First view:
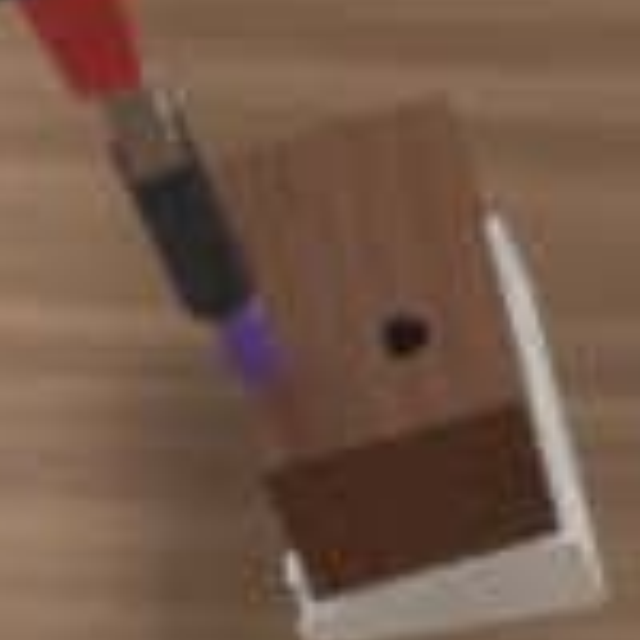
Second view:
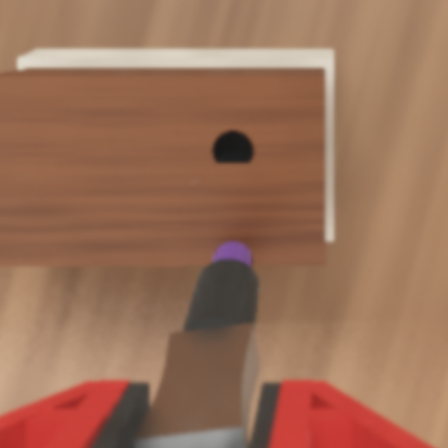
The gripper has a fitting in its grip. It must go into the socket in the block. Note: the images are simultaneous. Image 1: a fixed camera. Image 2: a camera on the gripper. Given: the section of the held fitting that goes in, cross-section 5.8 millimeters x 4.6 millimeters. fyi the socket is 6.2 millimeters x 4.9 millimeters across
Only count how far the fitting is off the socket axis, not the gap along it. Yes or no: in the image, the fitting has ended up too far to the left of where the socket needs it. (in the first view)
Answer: Yes
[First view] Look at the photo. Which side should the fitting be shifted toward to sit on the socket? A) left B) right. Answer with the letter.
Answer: B
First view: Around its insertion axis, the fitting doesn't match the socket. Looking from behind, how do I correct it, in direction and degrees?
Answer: Clockwise by 6.2°
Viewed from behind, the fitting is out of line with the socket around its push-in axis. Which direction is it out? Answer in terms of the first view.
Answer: Counterclockwise
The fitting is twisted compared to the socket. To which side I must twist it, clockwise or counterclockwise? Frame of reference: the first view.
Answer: Clockwise
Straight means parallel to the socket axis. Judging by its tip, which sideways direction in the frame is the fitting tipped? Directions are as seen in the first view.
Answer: Right
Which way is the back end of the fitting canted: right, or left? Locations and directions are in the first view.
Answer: It's canted left.
